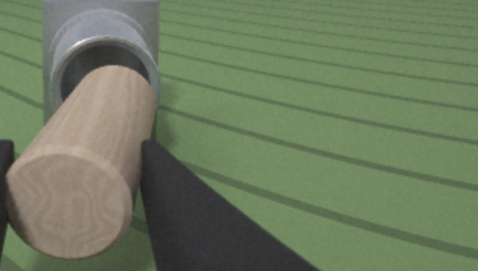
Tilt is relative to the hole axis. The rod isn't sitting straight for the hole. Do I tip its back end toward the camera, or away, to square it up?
Away
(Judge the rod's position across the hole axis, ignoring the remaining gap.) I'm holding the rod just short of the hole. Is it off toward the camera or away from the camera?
It's off away from the camera.
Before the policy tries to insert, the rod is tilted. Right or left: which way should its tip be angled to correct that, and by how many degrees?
Left, 10 degrees
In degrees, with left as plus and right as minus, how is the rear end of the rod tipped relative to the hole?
+10°
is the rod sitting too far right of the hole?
yes
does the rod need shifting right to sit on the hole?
no
